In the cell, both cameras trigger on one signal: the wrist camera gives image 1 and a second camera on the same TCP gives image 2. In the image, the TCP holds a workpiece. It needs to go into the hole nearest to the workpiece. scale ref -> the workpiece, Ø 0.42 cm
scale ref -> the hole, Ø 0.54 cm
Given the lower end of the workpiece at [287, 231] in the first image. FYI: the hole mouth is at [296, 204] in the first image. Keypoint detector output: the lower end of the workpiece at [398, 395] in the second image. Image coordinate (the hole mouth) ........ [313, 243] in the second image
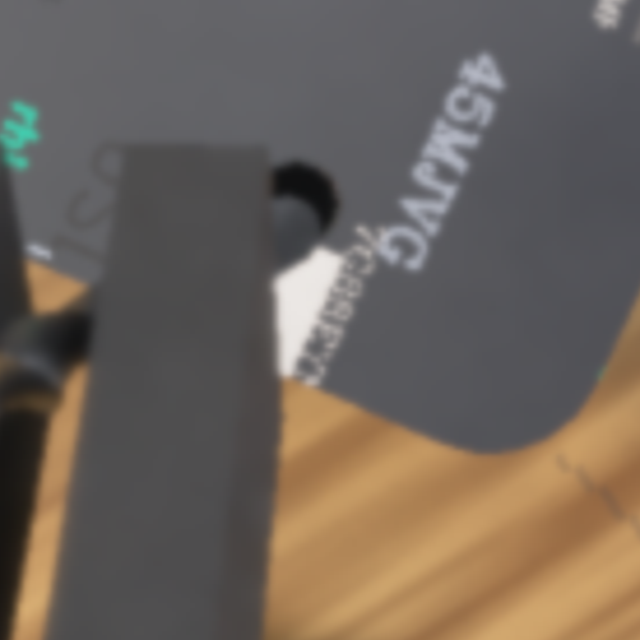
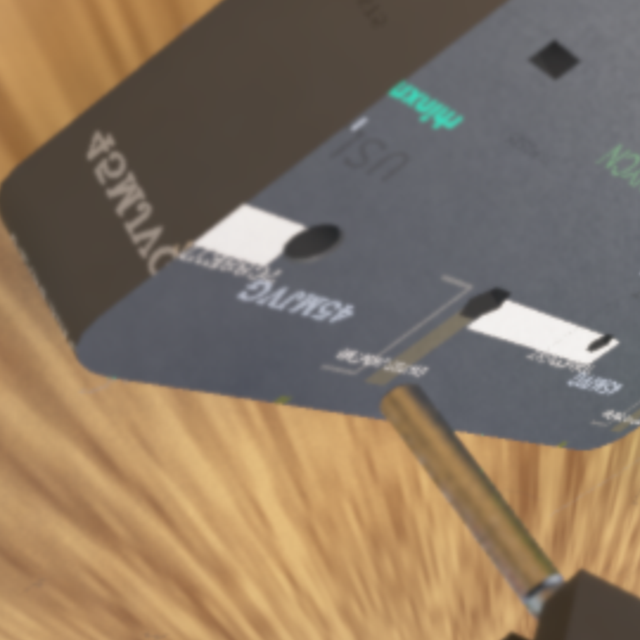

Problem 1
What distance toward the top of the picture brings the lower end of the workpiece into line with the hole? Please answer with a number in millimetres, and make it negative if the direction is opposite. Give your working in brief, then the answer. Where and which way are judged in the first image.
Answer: Leading end at [287, 231], hole at [296, 204]
Gap along the axis ≈ 16.9 mm
Pushed straight in, it lands at [308, 198]
Its miss has a component of 5.1 px toward the top of the picture
Scale that way ≈ 15.1 px/mm
Offset = 5.1 / 15.1 = 0.3 mm
=> -0.3
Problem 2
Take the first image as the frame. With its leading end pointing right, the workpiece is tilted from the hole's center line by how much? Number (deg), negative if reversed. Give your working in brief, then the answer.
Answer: Leading end at [287, 231]
30 mm back along its center line: [139, 311]
If it were straight, that would be at [236, 314]
The difference has a component of 97.9 px left
At about 21.58 px/mm, that's 97.9 / 21.58 = 4.5 mm
Its tail end leans asin(4.5 / 30) = 9° that way, so its leading end points right
=> 9
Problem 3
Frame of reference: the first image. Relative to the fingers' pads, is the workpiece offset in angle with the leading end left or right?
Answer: right
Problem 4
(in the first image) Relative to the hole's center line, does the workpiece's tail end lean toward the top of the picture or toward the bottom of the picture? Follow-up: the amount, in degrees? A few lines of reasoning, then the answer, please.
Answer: Leading end at [287, 231]
30 mm back along its center line: [139, 311]
If it were straight, that would be at [236, 314]
The difference has a component of 3.0 px toward the top of the picture
At about 21.23 px/mm, that's 3.0 / 21.23 = 0.1 mm
Its tail end leans asin(0.1 / 30) = 0° that way
=> 0°
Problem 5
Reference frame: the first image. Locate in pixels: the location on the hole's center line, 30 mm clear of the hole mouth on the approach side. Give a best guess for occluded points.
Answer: [253, 269]
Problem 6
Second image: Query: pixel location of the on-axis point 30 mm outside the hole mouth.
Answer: [467, 509]
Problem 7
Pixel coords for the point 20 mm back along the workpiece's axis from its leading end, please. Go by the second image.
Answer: [519, 557]
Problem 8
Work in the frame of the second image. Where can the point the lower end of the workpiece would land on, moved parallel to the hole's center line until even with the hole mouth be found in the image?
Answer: [313, 249]
